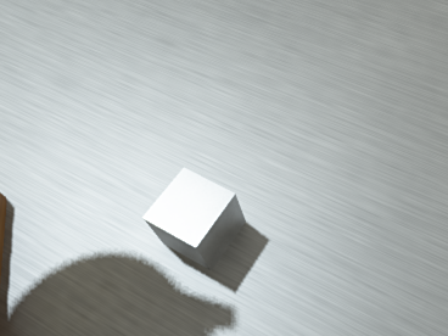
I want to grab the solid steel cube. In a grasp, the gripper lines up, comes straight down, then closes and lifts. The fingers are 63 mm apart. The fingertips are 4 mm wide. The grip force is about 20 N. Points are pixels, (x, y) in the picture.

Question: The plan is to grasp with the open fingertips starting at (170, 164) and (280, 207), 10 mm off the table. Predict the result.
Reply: The fingers miss it, and close on air.
